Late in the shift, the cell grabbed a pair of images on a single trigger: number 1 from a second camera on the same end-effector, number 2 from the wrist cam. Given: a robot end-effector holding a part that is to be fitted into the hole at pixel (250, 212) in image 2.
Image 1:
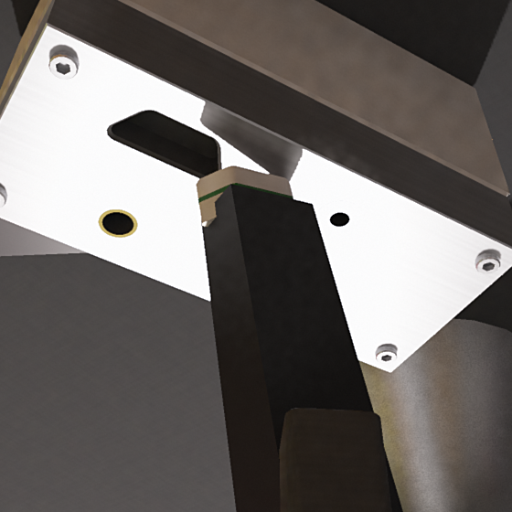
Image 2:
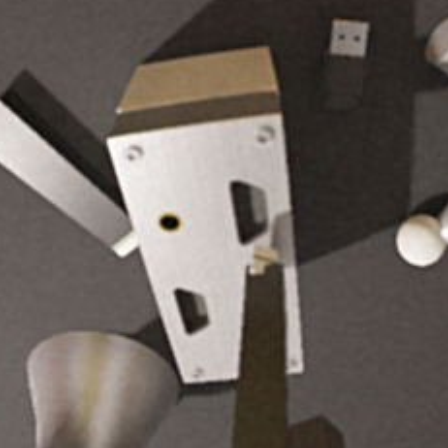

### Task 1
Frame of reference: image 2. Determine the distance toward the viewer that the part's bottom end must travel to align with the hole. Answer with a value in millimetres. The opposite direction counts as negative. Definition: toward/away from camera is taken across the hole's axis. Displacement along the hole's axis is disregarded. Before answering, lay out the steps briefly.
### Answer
Image 2: tip at (267, 262), hole at (250, 212)
Image 1: tip at (251, 182), hole at (172, 143)
Let g be the gap along the axis, d the offset away from image 2's camera, and s the offset to the right in image 2
s ≈ 3.7 mm
In image 2 it looks 14.7 mm out along the axis: 0.57 g + 0.82 d - 0.02 s = 14.7
In image 1 it looks 14.8 mm across the axis (right is positive): 0.91 d + 0.41 s = 14.8
Solving: g = 4.9 mm, d = 14.6 mm
=> 14.6

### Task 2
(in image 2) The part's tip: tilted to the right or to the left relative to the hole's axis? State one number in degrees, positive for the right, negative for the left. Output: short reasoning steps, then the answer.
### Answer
Tip at (267, 262)
50 mm back along its center line: (262, 431)
If it were straight, that would be at (279, 407)
The difference has a component of 17.9 px to the left
At about 4.29 px/mm, that's 17.9 / 4.29 = 4.2 mm
Its back end leans asin(4.2 / 50) = 5° that way, so its tip points to the right
=> 5

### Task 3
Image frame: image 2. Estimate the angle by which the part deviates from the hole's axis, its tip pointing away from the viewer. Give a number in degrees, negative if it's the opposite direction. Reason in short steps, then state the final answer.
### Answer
If it were straight, the part would be seen about 40° from end-on
It's seen about 55° from end-on
Its back end leans 55 - 40 = 15° away from the viewer, so its tip points toward the viewer
=> -15

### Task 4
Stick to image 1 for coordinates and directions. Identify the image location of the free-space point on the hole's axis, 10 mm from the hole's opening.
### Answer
(167, 179)

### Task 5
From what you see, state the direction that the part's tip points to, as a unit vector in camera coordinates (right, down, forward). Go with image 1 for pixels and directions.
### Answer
[-0.17, -0.79, 0.60]

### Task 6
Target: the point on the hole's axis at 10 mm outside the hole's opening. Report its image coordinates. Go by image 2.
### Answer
(252, 234)

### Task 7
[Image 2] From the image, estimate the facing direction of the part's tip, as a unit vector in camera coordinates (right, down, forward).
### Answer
[0.06, -0.83, 0.56]

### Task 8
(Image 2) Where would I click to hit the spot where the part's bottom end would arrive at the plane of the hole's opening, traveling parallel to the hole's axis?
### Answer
(266, 252)

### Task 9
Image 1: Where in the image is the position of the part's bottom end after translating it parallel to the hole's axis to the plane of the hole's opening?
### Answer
(251, 164)

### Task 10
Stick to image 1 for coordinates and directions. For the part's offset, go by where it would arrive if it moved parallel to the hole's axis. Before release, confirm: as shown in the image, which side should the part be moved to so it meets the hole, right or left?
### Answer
Left

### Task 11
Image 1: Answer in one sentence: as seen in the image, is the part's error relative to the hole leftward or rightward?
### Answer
Its error is rightward.
